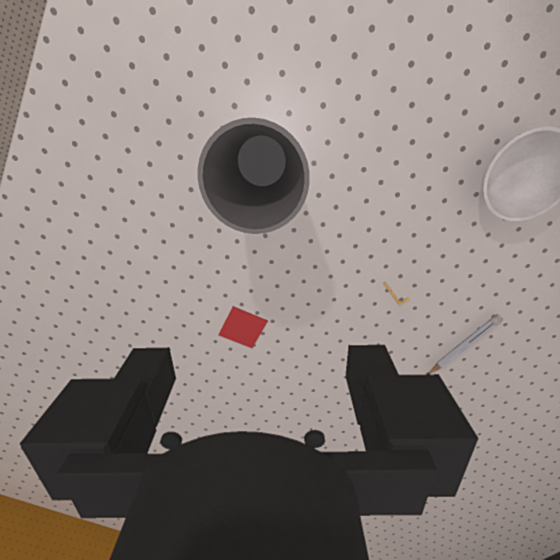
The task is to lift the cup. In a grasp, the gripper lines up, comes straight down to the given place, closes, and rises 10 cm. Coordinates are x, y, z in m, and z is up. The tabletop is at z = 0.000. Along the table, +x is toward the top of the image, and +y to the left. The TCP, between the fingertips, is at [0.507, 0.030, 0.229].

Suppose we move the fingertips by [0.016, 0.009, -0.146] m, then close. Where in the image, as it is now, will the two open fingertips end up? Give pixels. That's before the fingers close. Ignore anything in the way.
[214, 222] and [303, 221]

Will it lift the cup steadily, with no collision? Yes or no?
No
